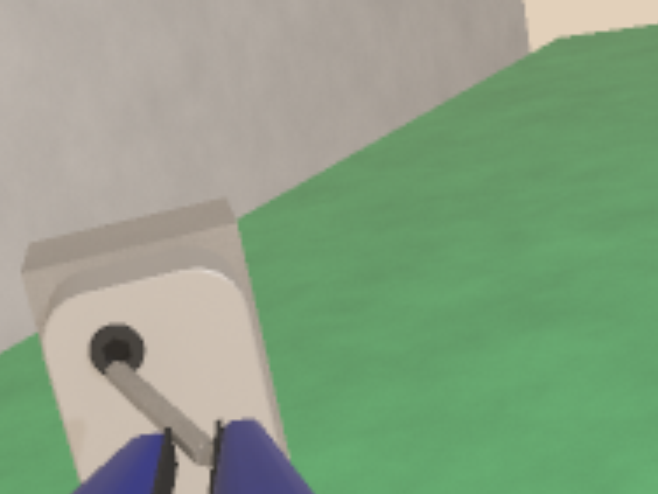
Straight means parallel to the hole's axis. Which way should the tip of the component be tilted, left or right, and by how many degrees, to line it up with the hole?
Right, 18.3 degrees

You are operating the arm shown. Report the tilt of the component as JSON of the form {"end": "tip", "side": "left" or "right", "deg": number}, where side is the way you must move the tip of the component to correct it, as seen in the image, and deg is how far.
{"end": "tip", "side": "right", "deg": 18.3}

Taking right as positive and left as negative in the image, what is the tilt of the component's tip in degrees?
-18.3°
